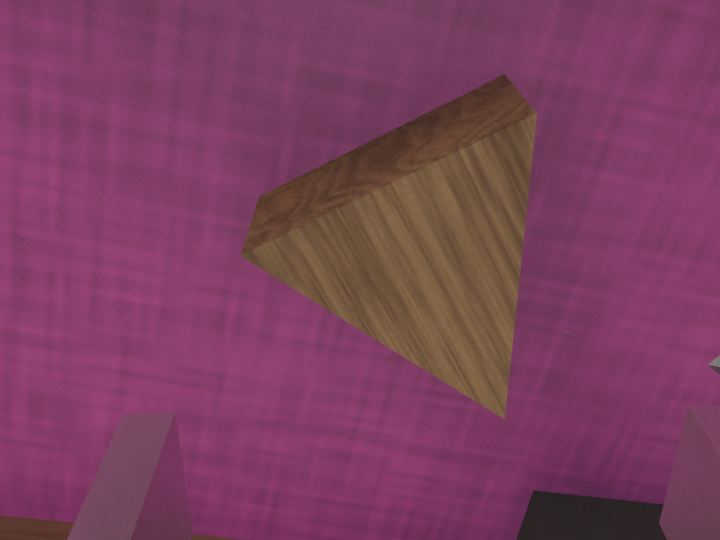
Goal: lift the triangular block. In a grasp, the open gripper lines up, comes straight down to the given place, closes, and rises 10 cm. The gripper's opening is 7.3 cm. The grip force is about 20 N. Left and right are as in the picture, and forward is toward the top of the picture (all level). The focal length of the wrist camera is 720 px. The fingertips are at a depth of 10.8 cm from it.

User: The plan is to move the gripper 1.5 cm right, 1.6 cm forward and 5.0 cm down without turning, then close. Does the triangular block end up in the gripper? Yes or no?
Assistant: No

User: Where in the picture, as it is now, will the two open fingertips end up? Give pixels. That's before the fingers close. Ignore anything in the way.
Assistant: (301, 234) and (661, 229)
